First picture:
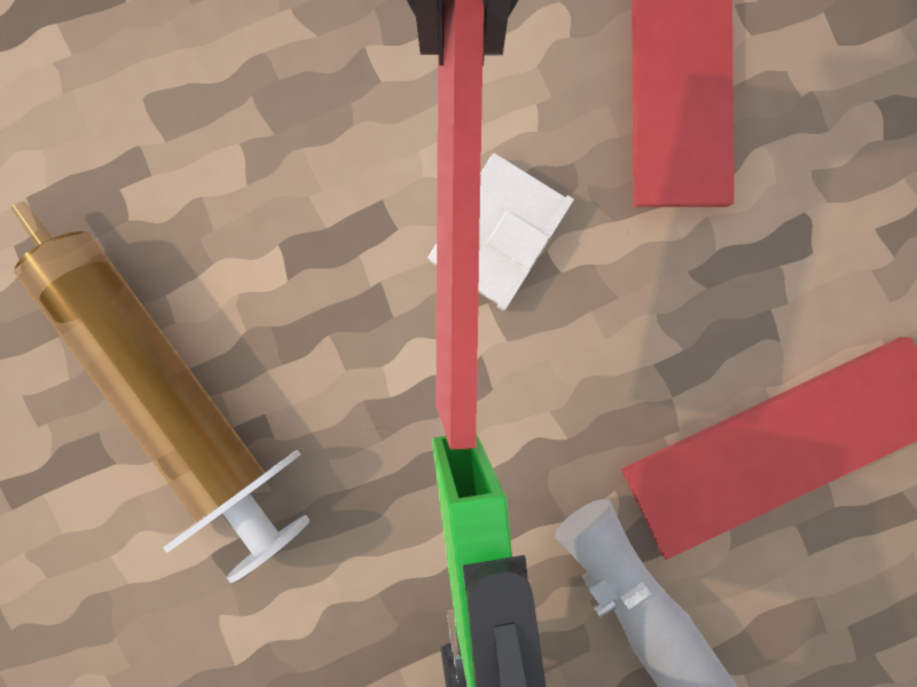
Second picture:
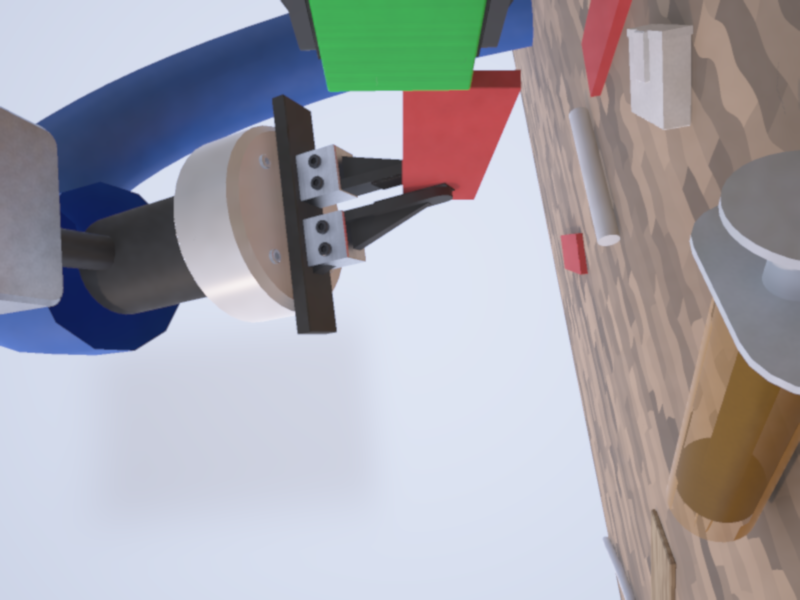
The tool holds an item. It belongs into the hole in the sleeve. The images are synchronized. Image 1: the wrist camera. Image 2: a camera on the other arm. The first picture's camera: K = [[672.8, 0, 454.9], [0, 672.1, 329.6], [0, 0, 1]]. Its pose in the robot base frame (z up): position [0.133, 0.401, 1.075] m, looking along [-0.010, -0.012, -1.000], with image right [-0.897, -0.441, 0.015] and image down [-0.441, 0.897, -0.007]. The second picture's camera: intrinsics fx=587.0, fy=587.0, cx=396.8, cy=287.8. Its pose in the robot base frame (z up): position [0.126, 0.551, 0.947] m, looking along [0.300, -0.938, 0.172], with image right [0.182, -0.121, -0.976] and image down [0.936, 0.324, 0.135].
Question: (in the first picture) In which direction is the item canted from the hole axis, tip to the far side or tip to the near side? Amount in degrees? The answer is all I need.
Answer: 1 deg to the near side
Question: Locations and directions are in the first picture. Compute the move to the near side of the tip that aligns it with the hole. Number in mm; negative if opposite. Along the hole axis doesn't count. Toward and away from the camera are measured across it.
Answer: 13.6
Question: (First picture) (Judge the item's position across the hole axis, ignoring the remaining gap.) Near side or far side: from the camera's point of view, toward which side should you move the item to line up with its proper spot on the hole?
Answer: Near side
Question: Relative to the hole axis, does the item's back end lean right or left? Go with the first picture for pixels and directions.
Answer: Right
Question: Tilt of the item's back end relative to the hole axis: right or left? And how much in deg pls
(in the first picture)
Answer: 7 deg right
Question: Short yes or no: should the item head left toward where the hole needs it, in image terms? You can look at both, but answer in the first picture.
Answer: No
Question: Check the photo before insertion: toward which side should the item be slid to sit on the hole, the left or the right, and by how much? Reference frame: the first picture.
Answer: The right, 1.0 mm
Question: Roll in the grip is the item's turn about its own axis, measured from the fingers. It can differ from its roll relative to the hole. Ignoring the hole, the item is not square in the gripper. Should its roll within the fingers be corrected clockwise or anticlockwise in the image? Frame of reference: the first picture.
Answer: Clockwise
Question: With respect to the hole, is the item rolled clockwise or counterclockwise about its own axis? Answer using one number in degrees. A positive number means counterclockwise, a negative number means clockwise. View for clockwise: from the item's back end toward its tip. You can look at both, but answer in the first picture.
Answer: 0
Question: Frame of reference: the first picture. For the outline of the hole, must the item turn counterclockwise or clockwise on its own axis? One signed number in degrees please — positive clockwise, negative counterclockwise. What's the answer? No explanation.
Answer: 0
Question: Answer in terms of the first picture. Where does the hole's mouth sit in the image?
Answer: [464, 462]
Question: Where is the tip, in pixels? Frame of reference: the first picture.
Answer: [453, 425]
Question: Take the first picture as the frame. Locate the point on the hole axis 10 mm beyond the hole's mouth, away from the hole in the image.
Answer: [457, 405]
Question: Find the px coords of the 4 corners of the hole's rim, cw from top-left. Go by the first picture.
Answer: [441, 438], [468, 434], [492, 493], [458, 498]
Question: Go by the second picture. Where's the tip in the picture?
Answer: [461, 79]
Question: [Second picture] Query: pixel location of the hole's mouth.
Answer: [398, 74]
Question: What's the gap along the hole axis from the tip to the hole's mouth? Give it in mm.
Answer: 2.1 mm
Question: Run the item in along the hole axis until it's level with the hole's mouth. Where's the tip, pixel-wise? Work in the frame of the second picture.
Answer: [462, 73]
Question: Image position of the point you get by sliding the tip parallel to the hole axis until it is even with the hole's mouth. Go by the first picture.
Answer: [455, 436]
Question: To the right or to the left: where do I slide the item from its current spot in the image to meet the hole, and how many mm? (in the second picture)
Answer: To the left, 13.6 mm
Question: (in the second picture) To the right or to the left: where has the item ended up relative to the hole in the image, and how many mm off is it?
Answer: To the right, 13.6 mm
